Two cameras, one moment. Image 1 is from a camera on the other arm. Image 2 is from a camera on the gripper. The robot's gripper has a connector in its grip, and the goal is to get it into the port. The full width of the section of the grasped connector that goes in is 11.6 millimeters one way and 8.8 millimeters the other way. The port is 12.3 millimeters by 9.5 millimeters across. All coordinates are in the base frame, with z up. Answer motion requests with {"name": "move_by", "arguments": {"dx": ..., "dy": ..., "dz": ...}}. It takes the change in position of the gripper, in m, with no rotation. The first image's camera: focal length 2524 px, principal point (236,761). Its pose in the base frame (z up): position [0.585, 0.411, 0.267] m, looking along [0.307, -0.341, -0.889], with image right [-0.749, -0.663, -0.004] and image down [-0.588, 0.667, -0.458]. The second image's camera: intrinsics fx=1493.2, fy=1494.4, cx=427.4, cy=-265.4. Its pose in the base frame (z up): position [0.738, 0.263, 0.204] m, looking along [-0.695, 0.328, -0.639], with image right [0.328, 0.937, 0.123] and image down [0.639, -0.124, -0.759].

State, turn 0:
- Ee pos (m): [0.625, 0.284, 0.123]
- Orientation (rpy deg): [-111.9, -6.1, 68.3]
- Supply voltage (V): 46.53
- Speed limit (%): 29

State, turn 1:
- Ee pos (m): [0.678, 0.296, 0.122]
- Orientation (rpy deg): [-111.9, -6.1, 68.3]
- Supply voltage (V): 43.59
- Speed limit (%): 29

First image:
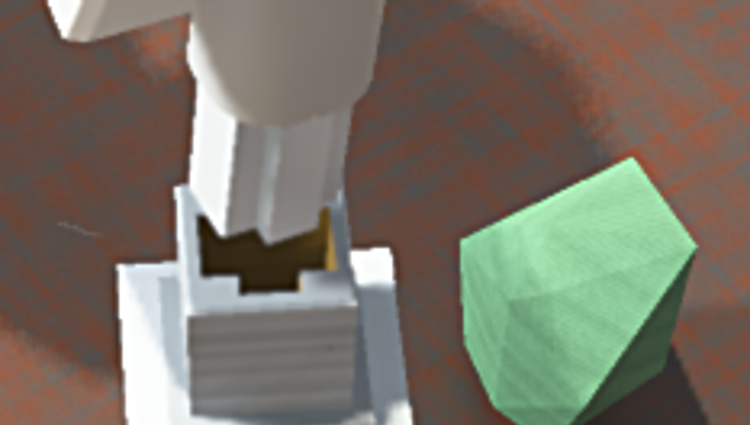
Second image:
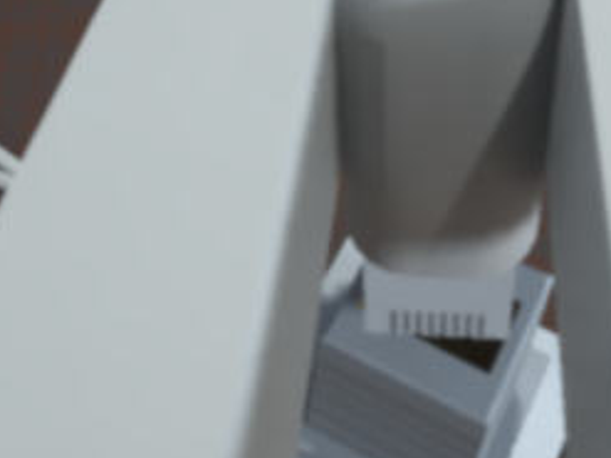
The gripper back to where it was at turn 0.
{"name": "move_by", "arguments": {"dx": -0.053, "dy": -0.012, "dz": 0.001}}
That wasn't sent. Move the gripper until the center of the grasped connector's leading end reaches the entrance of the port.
{"name": "move_by", "arguments": {"dx": -0.001, "dy": 0.001, "dz": -0.004}}
